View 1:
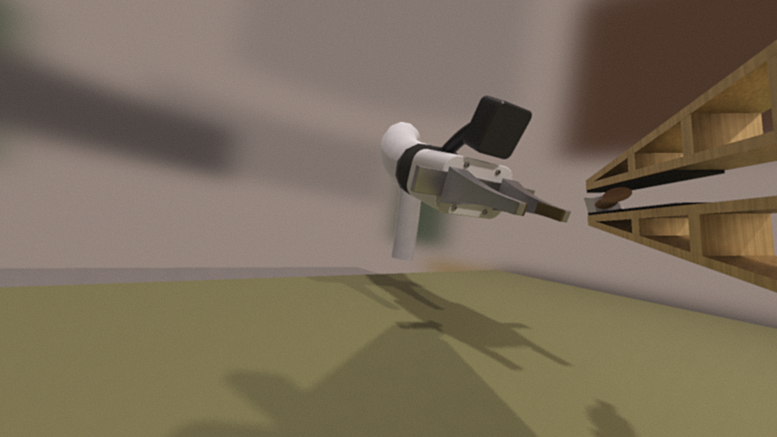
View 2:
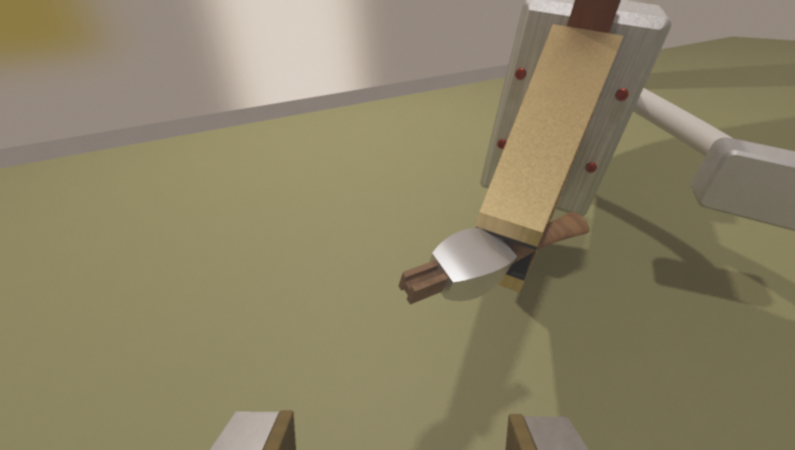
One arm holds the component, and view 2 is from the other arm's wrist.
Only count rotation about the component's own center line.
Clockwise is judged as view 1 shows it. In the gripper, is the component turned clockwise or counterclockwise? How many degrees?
Counterclockwise, 11°
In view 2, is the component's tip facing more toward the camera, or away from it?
Toward
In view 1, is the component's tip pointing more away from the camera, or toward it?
Away
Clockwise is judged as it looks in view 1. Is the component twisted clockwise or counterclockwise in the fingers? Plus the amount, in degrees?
Counterclockwise, 11°
